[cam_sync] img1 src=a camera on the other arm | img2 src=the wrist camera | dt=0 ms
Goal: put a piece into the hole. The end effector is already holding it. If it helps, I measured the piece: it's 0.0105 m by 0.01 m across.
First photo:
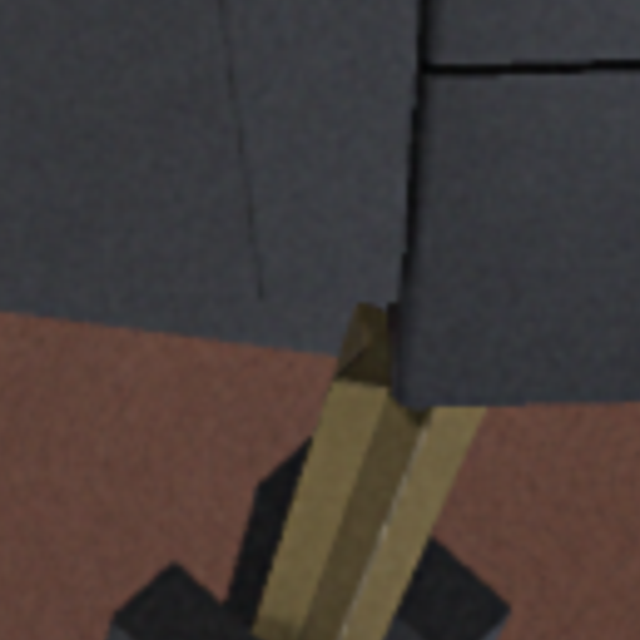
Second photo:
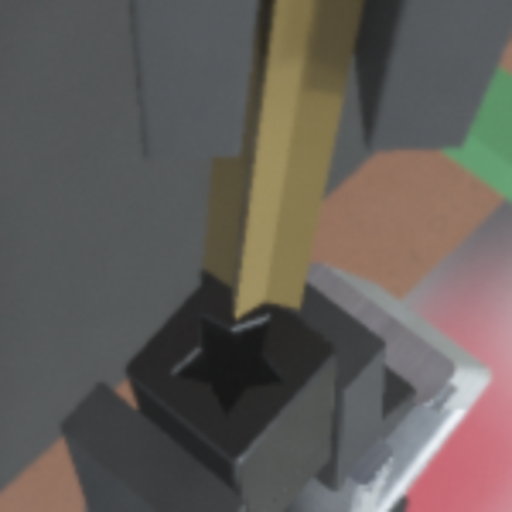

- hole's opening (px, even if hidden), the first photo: (528, 288)
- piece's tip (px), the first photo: (412, 358)
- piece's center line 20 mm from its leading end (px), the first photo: (359, 500)
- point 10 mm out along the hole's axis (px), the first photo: (515, 373)
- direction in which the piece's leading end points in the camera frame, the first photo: [0.11, -0.43, -0.90]
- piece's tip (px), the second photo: (257, 275)
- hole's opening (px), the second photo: (230, 359)
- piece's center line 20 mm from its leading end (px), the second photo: (273, 172)
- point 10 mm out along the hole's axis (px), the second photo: (225, 328)
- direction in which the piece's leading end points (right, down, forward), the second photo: [0.08, 0.46, 0.89]
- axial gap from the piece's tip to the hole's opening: 10.0 mm
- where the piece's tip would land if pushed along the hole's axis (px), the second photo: (260, 309)
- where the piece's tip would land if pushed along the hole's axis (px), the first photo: (419, 273)

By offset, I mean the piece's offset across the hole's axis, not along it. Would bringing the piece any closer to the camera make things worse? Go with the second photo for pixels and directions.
No

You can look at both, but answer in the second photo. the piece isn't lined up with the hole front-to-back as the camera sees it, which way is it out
back, away from the camera

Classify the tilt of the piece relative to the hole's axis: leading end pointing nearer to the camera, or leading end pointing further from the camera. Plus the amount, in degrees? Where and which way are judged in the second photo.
6° nearer

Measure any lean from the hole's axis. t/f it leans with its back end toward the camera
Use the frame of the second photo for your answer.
false

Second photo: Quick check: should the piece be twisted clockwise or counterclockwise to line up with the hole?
counterclockwise

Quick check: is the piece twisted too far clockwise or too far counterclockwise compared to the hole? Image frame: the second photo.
clockwise

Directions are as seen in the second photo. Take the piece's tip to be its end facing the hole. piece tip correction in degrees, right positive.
6

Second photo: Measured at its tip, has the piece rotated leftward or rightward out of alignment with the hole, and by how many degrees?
Leftward, 6°
